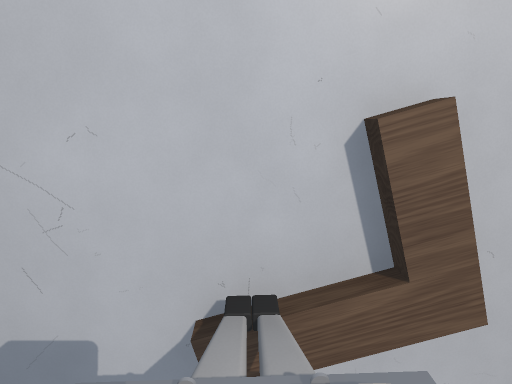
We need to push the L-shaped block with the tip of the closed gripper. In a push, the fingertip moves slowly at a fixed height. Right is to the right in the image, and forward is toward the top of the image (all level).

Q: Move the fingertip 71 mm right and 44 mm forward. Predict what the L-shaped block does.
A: It slides, and turns clockwise by about 10° (seen from above).
